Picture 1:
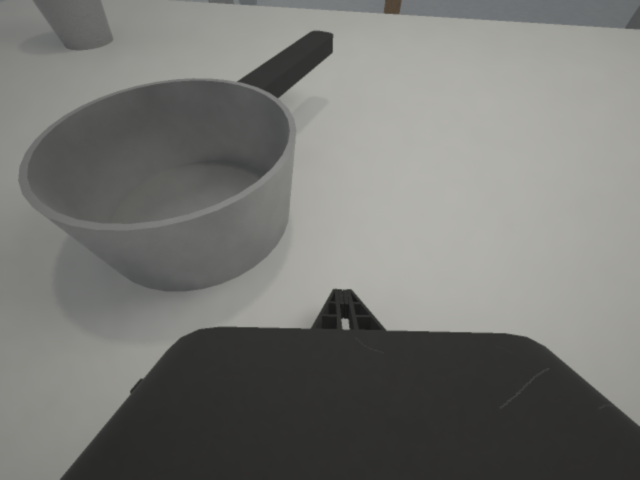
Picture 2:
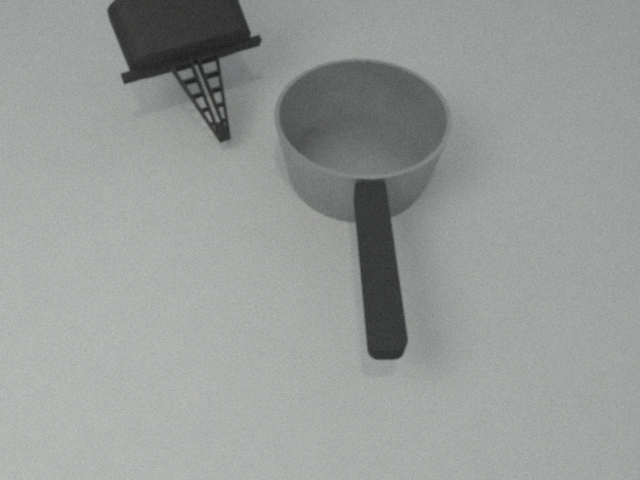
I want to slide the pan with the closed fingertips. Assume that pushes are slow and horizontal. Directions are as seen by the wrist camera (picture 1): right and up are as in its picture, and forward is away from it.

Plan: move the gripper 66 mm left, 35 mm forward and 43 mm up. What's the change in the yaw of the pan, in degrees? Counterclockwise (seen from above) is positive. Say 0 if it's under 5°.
0

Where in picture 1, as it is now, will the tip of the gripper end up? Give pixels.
(231, 216)

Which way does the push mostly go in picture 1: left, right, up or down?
left

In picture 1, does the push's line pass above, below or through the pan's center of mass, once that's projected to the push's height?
Through it

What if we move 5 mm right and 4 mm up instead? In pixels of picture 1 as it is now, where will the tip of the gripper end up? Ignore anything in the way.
(352, 288)

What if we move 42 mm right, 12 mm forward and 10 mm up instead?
(417, 274)

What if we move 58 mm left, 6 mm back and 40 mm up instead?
(224, 217)
